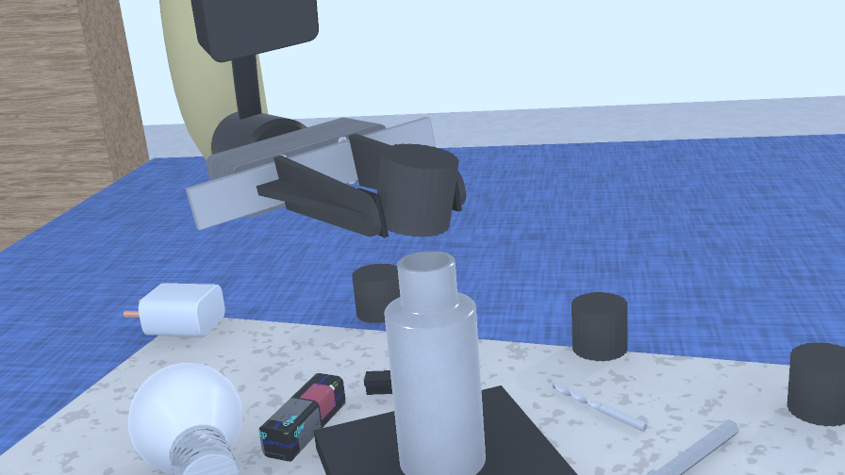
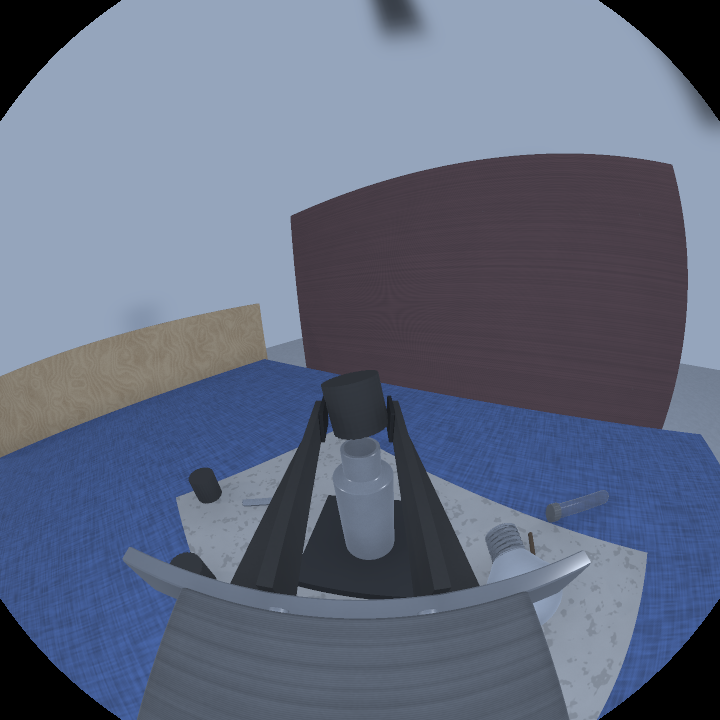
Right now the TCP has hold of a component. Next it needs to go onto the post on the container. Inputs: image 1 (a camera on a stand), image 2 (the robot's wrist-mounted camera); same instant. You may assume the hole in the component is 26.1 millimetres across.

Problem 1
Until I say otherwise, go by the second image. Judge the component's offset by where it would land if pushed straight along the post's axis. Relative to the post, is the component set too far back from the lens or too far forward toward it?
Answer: Too far forward toward the lens, 5.2 mm.
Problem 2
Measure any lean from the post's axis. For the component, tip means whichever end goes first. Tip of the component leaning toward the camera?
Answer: Yes
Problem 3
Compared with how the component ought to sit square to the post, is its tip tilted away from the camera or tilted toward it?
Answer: Toward it
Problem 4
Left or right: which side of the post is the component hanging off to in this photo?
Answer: right
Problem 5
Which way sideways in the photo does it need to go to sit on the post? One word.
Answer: left
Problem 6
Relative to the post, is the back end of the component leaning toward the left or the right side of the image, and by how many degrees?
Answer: Toward the left side, 8 degrees
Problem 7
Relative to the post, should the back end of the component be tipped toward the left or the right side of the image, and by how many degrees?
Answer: Toward the right side, 8 degrees
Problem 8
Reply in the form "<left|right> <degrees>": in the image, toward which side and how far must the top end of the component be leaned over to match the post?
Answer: right 8
